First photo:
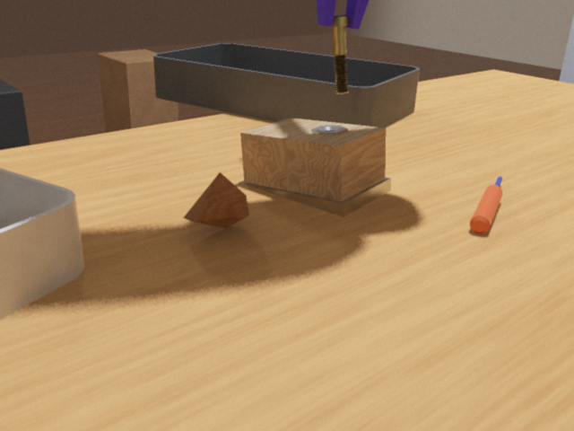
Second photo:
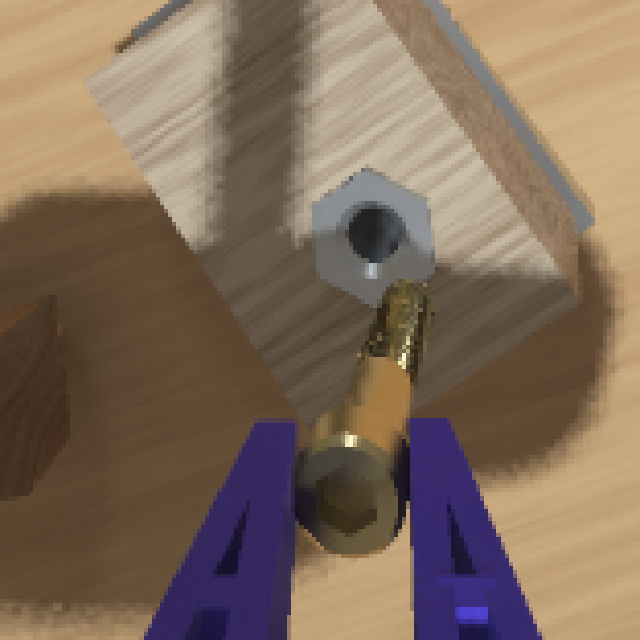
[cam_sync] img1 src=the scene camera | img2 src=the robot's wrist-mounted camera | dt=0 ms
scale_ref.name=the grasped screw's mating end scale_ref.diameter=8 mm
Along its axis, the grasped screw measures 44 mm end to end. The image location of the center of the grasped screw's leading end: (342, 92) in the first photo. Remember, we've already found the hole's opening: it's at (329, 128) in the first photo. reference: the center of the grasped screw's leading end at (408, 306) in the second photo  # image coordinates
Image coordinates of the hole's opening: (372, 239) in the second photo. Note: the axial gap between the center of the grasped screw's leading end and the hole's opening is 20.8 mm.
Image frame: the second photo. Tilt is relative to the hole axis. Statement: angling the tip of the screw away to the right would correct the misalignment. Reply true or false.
false
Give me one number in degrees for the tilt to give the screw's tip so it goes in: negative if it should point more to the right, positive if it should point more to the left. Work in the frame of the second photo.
+2°
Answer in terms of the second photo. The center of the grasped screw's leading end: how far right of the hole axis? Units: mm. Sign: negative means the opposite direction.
8
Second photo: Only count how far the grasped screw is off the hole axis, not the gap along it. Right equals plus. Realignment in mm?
-8 mm
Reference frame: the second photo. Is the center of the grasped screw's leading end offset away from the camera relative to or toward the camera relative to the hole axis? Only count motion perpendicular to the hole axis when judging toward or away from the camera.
toward
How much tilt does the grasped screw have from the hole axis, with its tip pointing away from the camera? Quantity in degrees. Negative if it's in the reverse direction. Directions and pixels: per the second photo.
2
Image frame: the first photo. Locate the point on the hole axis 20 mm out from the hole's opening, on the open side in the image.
(328, 95)
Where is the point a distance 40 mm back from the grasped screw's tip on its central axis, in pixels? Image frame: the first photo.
(338, 22)
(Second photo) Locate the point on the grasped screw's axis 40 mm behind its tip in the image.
(353, 477)
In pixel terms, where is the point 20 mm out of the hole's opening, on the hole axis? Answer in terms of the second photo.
(351, 300)
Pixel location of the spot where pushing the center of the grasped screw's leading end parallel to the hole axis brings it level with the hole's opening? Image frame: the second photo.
(423, 242)
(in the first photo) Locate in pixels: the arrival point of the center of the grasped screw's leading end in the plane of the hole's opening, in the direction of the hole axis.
(342, 127)
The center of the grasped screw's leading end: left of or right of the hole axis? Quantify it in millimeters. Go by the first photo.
right, 8 mm
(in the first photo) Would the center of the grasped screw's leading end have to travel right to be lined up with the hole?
no
